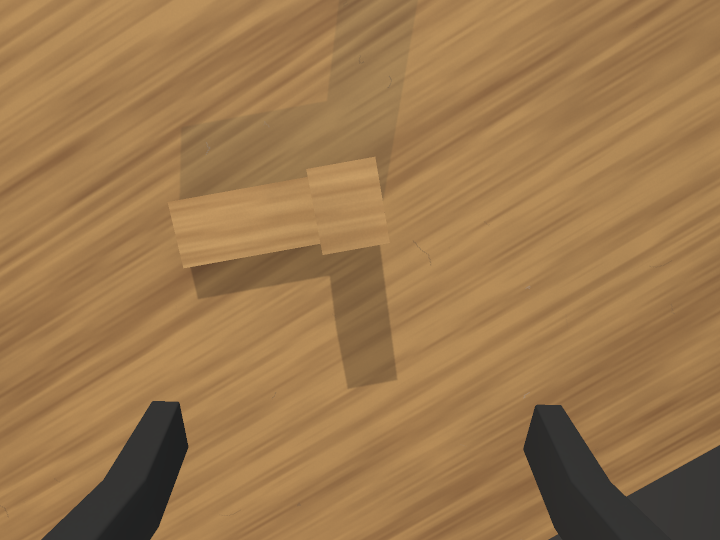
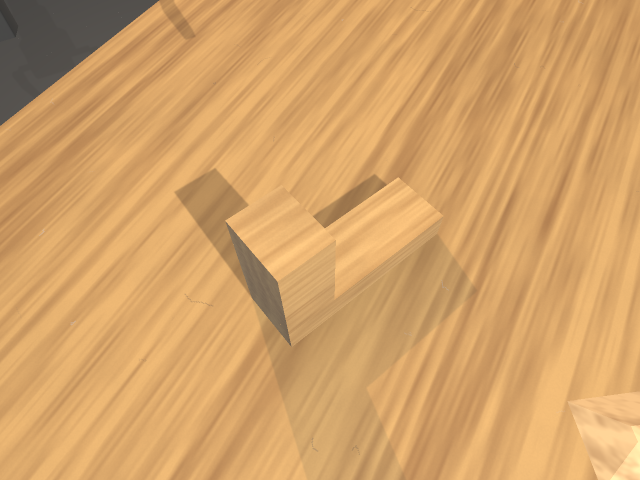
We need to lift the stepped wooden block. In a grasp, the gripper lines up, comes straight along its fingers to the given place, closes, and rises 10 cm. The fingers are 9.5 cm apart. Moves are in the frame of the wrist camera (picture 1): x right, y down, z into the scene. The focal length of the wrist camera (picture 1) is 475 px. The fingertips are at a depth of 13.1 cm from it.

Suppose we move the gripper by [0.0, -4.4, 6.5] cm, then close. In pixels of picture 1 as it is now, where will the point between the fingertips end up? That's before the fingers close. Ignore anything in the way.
[359, 268]

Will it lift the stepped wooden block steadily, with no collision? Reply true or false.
false

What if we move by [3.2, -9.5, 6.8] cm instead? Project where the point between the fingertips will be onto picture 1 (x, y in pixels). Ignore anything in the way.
[436, 147]

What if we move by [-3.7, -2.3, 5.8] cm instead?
[266, 320]

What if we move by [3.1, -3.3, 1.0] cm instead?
[461, 305]

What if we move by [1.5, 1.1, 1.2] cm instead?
[407, 449]
